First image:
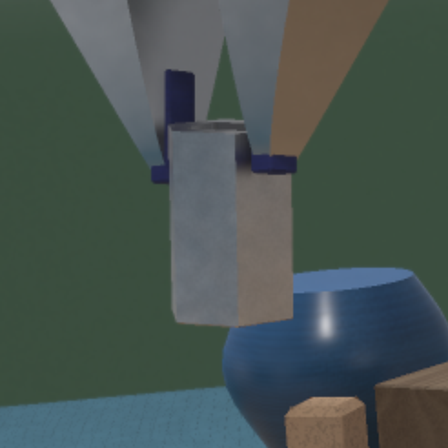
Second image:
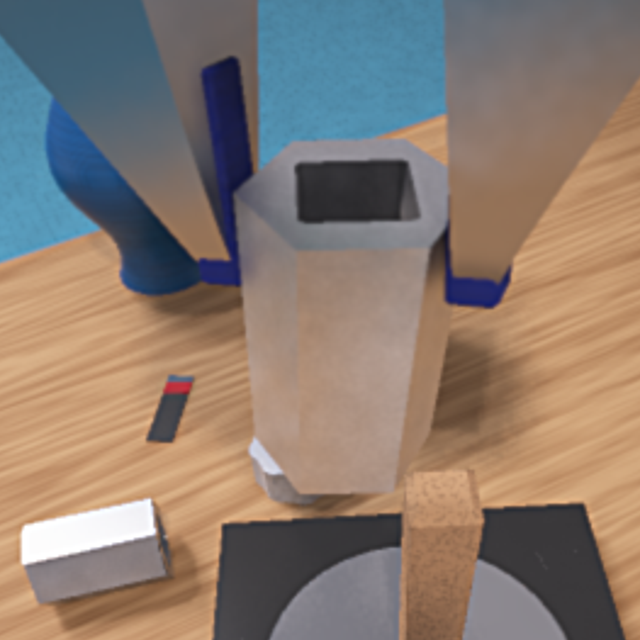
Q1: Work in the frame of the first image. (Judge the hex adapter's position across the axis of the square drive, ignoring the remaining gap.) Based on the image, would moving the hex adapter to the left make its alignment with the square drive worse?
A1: Yes
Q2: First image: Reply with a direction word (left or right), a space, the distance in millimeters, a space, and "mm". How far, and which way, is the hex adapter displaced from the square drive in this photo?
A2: left 16.8 mm
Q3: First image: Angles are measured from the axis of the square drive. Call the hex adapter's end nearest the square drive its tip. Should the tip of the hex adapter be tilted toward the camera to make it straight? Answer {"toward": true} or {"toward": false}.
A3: {"toward": true}
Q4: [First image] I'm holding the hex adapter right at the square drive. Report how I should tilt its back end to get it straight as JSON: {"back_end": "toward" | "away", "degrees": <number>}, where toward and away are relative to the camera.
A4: {"back_end": "away", "degrees": 3}
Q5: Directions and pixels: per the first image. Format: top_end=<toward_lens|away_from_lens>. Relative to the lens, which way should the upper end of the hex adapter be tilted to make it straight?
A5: top_end=away_from_lens
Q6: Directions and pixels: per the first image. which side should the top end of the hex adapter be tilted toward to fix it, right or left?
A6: left
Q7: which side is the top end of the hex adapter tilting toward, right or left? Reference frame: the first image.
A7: right
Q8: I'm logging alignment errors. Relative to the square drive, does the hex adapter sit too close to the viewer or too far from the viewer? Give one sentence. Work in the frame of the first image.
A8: It sits too far from the viewer.
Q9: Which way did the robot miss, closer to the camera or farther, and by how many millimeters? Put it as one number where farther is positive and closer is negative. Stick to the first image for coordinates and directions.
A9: +4.3 mm
